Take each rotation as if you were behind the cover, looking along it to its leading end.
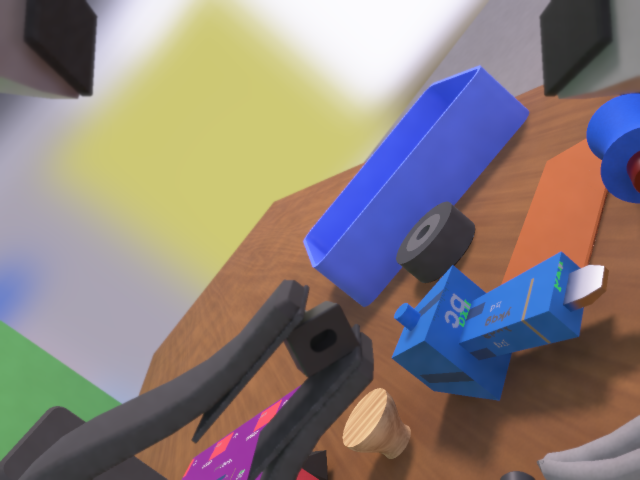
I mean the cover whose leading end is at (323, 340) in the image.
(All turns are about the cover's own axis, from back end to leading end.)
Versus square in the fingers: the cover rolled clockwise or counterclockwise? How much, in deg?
Counterclockwise, 24 degrees
